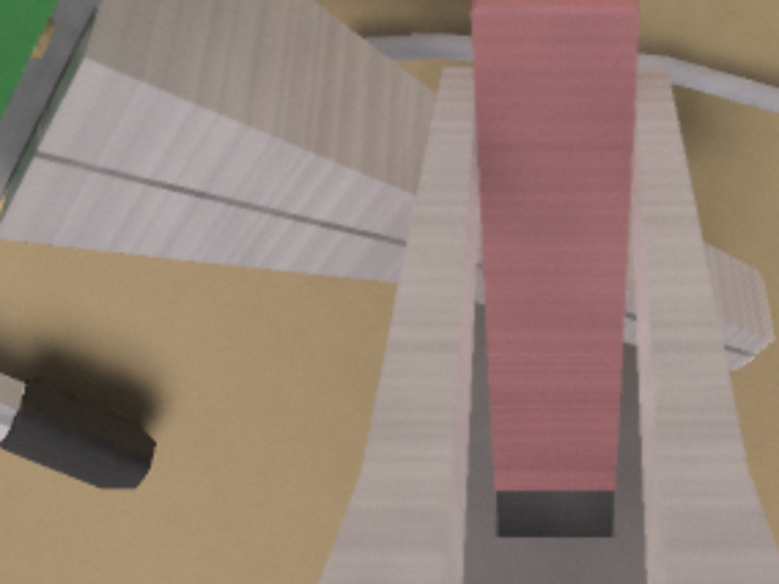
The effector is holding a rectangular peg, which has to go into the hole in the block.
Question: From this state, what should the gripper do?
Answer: It's lined up and straight, so push it straight in.
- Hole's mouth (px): [554, 513]
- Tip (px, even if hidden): [554, 471]
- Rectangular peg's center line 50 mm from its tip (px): [555, 221]
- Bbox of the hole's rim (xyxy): [494, 489, 615, 536]
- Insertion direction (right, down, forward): [0.00, 0.74, 0.67]
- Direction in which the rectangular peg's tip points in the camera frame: [0.00, 0.74, 0.67]
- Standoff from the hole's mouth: 11.0 mm
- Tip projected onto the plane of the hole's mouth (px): [554, 514]
